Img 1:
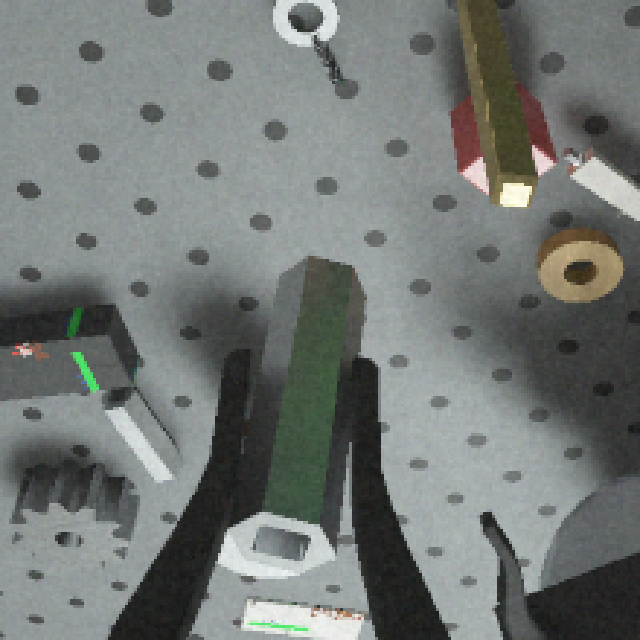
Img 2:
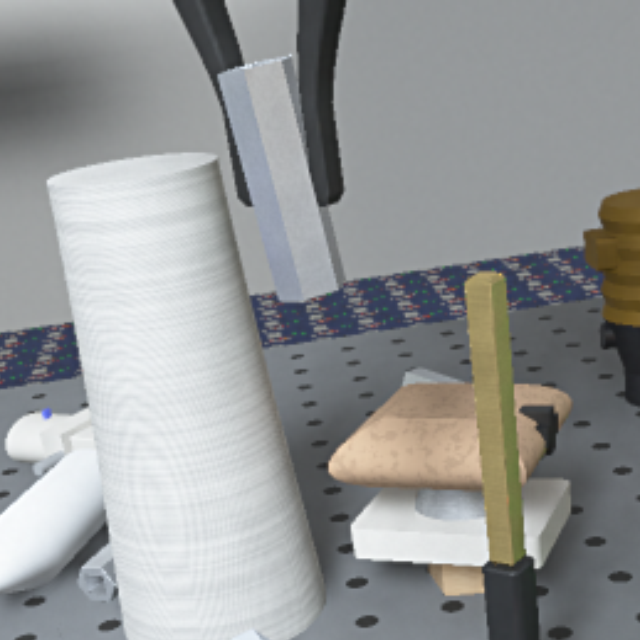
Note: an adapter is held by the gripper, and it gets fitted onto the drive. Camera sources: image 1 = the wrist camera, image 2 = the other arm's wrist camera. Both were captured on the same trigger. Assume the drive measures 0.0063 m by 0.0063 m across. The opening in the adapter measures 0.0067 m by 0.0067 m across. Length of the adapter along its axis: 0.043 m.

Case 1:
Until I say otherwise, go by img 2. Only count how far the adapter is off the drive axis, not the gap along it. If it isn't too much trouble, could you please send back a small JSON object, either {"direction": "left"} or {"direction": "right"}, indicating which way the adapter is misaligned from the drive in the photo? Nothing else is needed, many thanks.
{"direction": "left"}
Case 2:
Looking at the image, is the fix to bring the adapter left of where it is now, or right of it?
The fix is to bring it right.
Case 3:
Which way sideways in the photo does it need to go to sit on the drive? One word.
right
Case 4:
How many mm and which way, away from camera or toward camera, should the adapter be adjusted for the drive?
1.9 mm away from the camera.
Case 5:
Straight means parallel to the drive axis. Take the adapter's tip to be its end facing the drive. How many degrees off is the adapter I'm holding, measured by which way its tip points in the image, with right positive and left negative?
6°
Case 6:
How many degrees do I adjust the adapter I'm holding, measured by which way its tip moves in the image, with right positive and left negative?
-6°
